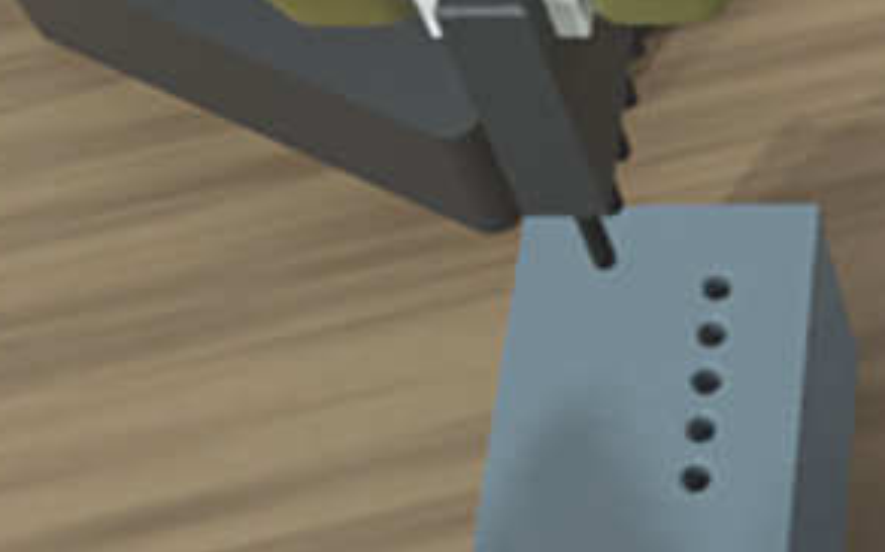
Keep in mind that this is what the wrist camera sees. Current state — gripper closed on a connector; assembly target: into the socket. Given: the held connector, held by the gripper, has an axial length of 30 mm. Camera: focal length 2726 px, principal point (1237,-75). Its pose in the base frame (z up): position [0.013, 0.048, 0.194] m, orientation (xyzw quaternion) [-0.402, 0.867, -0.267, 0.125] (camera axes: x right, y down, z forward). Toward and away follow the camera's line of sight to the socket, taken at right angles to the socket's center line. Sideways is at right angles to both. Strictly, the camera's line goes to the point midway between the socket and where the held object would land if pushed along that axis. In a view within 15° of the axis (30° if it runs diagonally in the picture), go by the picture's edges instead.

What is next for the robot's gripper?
It's lined up and straight, so slide it straight in.
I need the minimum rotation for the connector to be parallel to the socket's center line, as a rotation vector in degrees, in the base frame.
[0, 0, 0]
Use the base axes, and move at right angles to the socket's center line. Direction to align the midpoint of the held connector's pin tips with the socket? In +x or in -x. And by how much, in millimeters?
0.0 mm
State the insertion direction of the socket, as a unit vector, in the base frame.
[0.00, 0.00, -1.00]
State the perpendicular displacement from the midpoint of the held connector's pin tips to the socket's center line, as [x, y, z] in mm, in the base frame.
[0.0, 0.0, 0.0]
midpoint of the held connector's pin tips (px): (620,152)
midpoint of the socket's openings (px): (706,379)
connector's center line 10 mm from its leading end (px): (586,62)
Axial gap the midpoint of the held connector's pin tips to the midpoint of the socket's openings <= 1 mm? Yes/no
no
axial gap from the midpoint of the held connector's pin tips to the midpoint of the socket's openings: 31.1 mm
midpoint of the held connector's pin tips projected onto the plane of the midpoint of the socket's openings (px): (706,380)
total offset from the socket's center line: 0.1 mm
